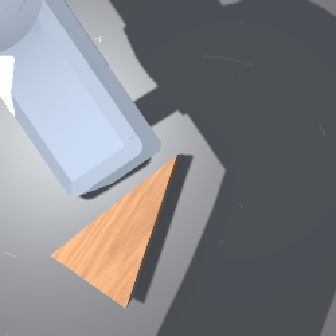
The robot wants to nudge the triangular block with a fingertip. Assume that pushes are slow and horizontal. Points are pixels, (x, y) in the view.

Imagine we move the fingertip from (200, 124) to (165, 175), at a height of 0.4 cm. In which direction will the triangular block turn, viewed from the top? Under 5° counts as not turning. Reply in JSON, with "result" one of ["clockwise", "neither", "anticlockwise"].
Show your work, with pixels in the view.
In the view, it goes mostly down.
The center of mass is at (121, 236).
The push's line passes through the center of mass.
Pushing down, through the center of mass, slides it with almost no turn.
Answer: {"result": "neither"}
